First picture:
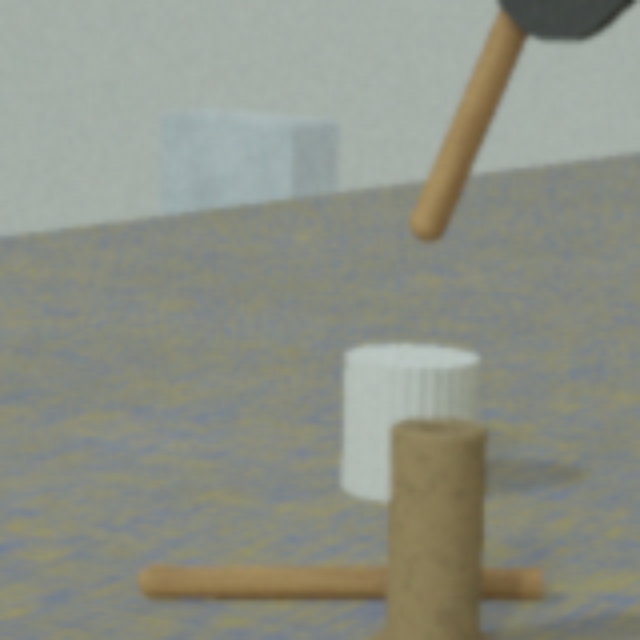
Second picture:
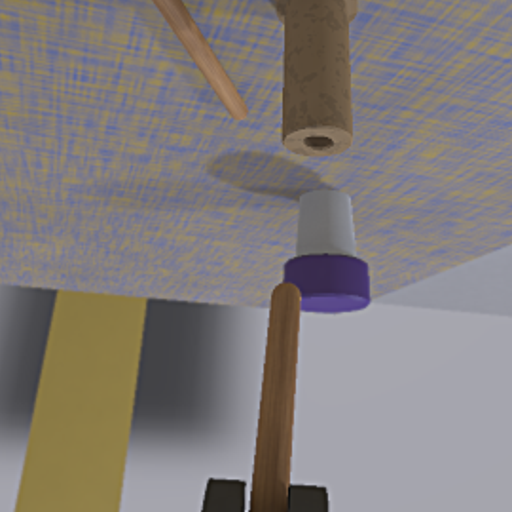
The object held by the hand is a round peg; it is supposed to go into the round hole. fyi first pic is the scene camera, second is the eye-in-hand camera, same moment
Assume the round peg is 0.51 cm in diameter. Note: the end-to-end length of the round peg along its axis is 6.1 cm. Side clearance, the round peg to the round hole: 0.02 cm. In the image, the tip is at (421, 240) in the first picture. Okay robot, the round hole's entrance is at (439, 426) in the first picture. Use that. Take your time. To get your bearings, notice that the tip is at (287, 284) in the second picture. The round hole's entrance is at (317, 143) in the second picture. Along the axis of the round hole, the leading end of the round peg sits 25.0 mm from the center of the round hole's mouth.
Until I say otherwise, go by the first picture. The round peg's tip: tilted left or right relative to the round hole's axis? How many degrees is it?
21° left
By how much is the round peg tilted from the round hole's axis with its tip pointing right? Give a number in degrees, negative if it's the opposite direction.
-21
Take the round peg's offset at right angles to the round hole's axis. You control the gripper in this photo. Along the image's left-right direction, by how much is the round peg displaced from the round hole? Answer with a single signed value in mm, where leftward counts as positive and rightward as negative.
+3.3 mm
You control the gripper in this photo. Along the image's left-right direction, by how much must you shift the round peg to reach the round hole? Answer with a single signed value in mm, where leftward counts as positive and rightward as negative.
-3.3 mm
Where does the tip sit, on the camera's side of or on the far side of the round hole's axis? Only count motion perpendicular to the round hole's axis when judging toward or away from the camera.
Far side
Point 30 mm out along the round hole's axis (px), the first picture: (446, 209)
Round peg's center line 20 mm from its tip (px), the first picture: (478, 106)
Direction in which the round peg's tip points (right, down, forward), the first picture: [-0.41, 0.90, 0.18]
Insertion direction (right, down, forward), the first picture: [-0.05, 0.97, 0.22]
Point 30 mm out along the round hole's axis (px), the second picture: (318, 311)
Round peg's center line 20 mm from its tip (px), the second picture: (277, 404)
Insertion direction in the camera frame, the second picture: [0.03, -0.87, 0.49]
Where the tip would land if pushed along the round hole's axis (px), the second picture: (289, 151)
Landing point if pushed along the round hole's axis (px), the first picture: (416, 417)
